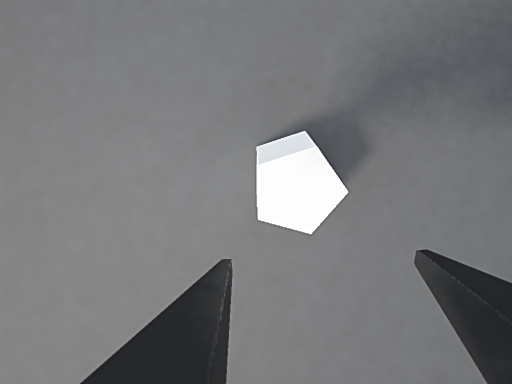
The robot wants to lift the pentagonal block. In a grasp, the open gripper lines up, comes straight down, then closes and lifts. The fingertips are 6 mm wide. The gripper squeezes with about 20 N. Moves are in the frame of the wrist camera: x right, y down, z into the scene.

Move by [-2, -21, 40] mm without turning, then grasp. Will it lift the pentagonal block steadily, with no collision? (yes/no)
no

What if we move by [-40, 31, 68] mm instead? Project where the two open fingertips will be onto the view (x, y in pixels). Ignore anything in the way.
[170, 292] and [282, 287]

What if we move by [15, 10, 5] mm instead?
[275, 290] and [451, 282]

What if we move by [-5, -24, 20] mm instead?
[223, 194] and [378, 186]

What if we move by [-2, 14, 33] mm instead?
[233, 279] and [373, 272]
